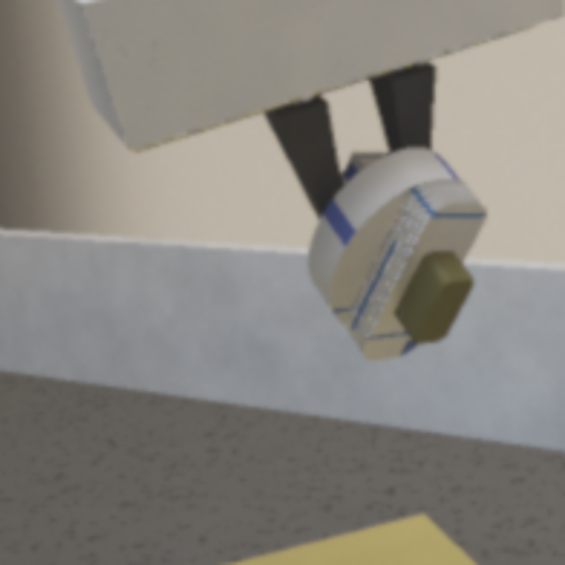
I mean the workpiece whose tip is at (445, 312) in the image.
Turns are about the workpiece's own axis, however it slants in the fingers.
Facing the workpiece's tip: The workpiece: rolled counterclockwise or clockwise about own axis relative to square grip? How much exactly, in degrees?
26° clockwise
